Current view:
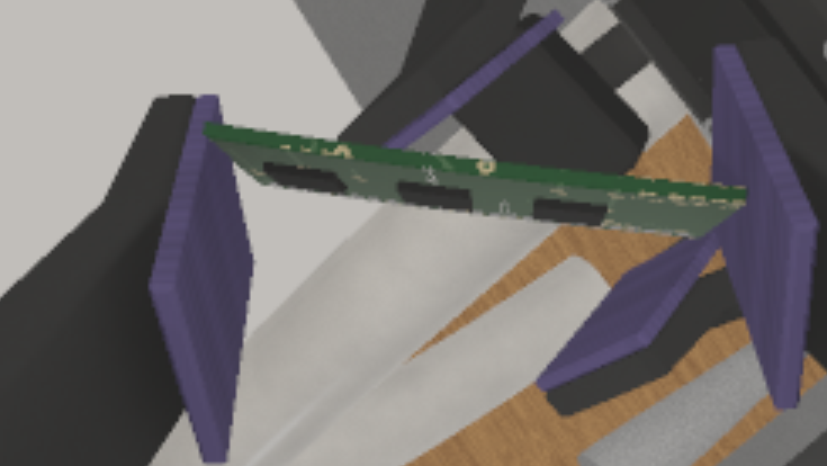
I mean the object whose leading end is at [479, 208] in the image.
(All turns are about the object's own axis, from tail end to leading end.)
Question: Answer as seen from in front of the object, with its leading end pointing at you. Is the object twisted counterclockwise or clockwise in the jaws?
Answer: Counterclockwise

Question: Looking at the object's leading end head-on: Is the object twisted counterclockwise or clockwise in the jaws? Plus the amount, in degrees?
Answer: Counterclockwise, 13 degrees

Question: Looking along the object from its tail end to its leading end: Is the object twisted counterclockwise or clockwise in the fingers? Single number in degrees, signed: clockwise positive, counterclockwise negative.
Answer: +13
